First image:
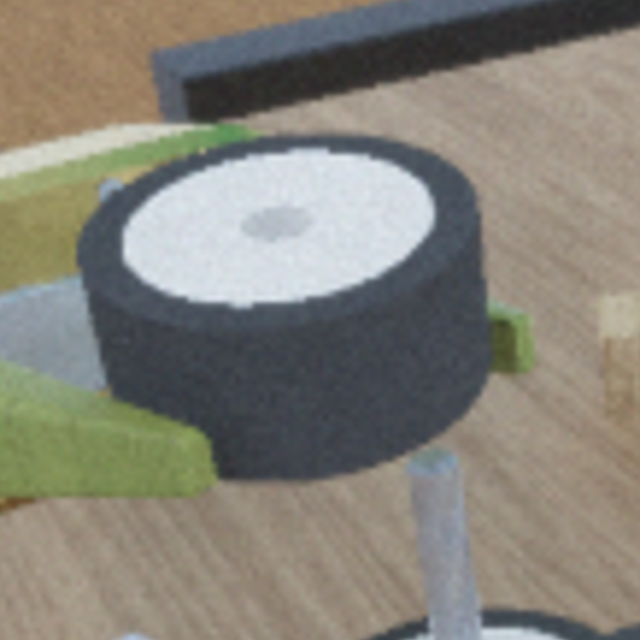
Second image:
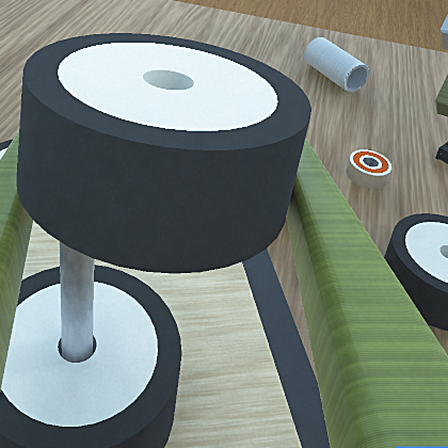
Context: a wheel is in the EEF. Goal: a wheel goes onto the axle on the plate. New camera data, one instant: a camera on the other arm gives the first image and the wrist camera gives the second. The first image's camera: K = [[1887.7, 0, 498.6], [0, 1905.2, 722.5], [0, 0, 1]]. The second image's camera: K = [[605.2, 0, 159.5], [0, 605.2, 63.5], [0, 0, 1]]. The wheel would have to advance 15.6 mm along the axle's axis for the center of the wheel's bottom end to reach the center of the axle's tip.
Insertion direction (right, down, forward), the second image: [-0.07, 0.87, 0.48]
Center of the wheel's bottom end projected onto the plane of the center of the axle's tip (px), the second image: (147, 247)

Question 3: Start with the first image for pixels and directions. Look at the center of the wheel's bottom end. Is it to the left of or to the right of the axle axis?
Left

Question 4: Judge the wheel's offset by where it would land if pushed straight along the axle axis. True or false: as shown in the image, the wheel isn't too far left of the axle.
False
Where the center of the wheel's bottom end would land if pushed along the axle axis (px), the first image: (323, 486)
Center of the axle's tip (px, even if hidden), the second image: (77, 225)
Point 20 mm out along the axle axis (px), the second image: (76, 145)
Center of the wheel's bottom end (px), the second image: (152, 185)
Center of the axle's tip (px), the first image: (430, 456)
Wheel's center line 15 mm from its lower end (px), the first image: (285, 270)

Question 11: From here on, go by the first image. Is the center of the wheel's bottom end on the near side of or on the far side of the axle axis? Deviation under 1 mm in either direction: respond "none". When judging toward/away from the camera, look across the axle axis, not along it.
Near side

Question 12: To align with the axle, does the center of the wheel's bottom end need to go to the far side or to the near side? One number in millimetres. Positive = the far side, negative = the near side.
+4

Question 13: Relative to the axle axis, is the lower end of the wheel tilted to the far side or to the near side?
Far side
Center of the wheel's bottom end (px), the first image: (302, 376)

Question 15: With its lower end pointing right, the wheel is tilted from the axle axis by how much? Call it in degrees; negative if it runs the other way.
-1

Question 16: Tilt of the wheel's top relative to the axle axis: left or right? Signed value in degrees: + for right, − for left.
+1
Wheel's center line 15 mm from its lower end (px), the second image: (163, 112)

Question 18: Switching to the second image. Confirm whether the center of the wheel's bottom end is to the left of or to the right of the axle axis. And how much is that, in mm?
14 mm right

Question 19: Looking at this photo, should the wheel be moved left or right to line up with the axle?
It should be moved left.

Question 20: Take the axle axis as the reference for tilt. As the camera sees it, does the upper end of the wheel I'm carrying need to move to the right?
No

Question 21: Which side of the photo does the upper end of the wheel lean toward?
The right.
